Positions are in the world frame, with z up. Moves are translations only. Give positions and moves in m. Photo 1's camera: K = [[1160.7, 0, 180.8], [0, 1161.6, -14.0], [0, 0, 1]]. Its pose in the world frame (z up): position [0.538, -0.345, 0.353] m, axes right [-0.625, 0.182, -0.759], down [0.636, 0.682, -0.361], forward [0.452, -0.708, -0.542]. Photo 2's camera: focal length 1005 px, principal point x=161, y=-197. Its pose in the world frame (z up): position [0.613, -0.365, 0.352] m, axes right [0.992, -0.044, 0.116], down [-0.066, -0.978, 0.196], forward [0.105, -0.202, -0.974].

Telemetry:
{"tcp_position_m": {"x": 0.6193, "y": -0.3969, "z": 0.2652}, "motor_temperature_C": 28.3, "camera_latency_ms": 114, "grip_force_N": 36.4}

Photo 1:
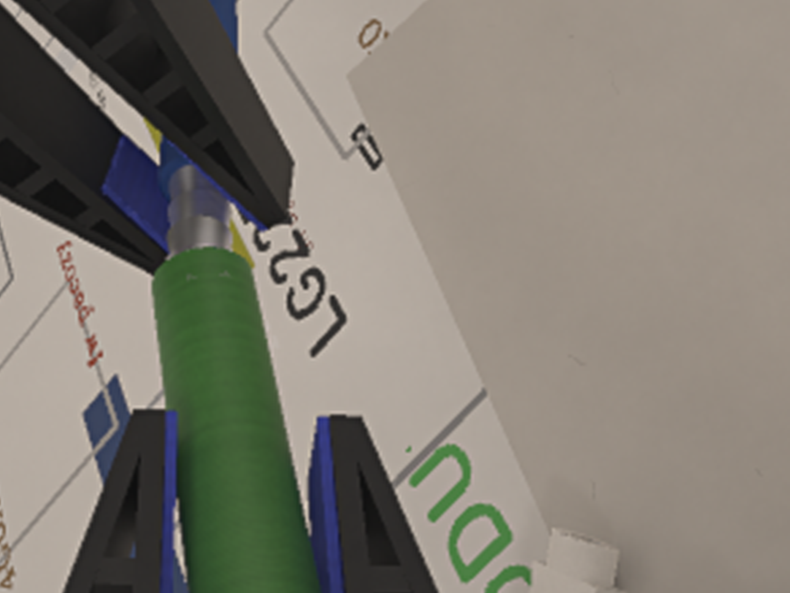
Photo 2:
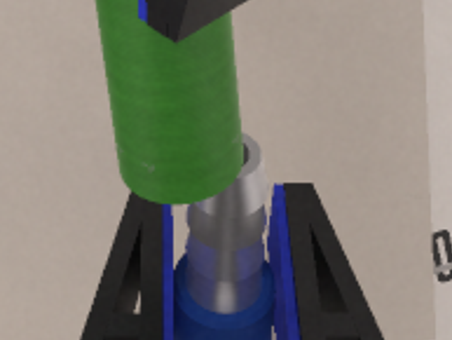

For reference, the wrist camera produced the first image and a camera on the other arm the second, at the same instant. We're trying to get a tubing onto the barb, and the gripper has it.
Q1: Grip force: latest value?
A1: 36.4 N

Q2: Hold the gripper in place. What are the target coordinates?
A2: {"x": 0.6193, "y": -0.3969, "z": 0.2652}

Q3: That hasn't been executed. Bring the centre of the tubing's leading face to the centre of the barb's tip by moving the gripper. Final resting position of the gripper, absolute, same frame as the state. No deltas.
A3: {"x": 0.6249, "y": -0.3995, "z": 0.2603}
